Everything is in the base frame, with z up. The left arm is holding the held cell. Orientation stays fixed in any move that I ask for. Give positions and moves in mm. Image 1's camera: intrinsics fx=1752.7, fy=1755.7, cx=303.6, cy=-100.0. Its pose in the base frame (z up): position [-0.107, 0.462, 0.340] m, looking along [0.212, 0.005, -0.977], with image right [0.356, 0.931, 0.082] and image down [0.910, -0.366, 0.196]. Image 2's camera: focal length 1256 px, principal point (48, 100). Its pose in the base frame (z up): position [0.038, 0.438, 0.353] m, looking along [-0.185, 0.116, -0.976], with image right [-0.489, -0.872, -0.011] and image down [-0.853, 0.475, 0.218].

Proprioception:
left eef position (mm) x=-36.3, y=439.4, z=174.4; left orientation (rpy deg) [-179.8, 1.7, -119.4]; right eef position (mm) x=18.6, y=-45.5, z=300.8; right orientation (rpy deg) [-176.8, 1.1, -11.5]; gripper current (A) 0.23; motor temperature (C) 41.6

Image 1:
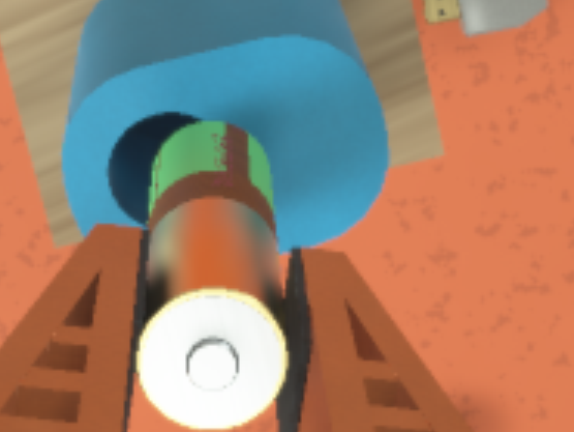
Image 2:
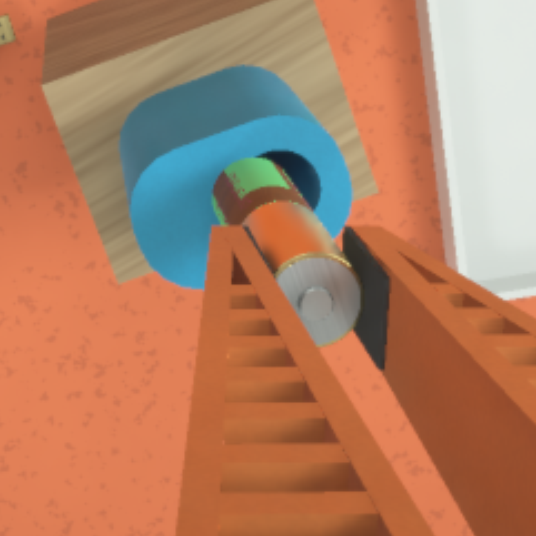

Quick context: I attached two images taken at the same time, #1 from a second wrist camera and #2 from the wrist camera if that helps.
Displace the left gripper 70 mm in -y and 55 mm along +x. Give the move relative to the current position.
x=55.0, y=-70.0, z=0.0
